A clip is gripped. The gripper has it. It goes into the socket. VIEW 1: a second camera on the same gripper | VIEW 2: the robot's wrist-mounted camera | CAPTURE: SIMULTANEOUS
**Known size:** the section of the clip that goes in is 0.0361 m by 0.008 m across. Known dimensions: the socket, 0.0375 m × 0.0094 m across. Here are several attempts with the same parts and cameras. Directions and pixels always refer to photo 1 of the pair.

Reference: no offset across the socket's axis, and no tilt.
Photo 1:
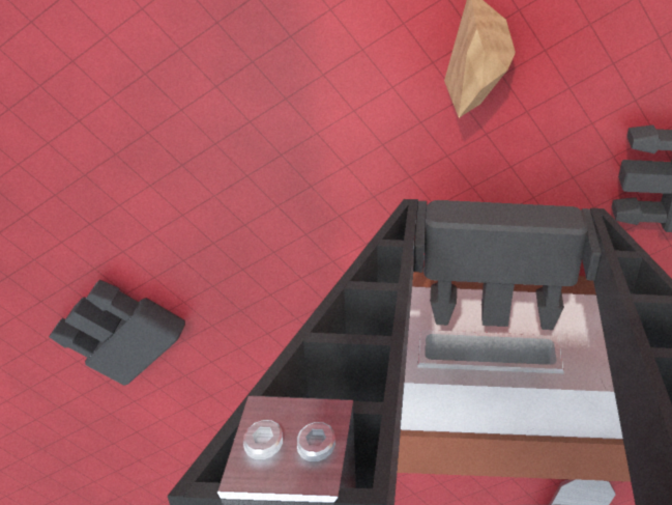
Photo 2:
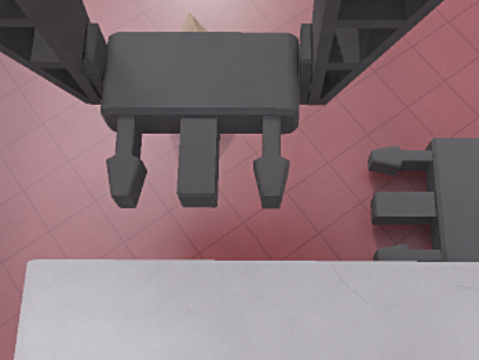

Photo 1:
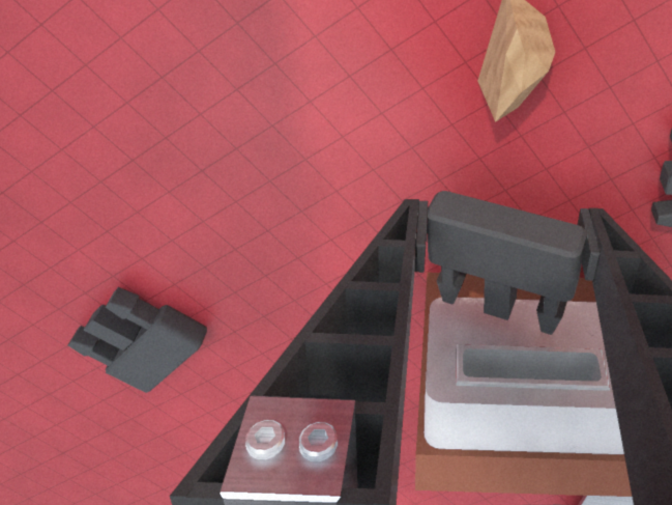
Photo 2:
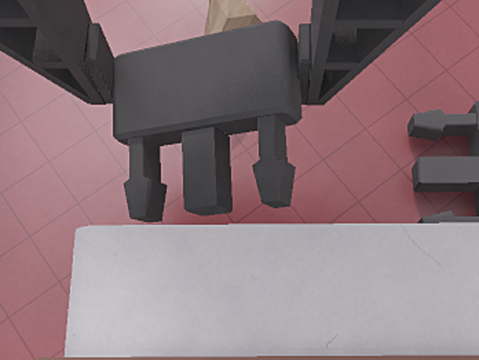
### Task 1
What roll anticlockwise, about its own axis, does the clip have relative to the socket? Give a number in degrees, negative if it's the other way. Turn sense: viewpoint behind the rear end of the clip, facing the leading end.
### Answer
-20

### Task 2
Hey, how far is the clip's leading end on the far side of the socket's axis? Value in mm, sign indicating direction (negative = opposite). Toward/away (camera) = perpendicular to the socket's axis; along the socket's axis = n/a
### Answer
11.5

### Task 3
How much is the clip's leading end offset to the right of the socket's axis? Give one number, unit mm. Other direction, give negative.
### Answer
-10.7

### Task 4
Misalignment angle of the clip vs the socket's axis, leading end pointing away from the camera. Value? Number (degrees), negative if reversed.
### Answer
7
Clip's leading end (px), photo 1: (500, 306)
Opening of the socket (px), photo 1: (531, 364)
